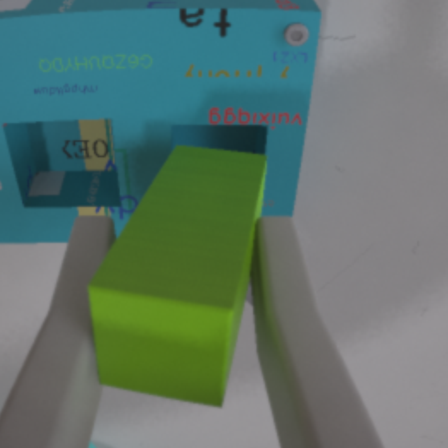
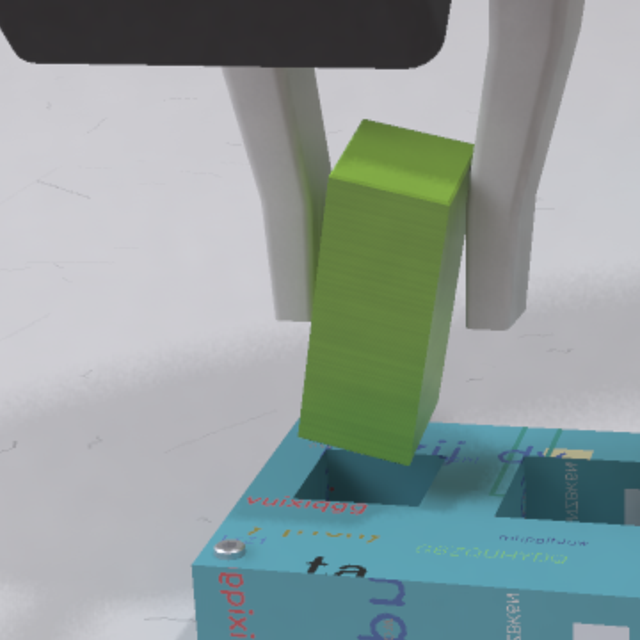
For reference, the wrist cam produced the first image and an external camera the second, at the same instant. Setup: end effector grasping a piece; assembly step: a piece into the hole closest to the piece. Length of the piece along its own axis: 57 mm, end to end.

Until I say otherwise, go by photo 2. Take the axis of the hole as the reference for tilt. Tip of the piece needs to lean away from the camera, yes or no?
No
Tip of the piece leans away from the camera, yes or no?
Yes
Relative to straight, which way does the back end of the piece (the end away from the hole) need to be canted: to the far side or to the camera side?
Far side
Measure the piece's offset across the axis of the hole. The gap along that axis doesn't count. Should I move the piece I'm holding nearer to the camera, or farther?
I should move it farther.
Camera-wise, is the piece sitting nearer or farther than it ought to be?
nearer
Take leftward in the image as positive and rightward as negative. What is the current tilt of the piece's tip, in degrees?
9°
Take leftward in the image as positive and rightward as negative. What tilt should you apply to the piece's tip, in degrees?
-9°
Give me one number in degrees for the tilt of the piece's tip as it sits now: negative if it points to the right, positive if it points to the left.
+9°
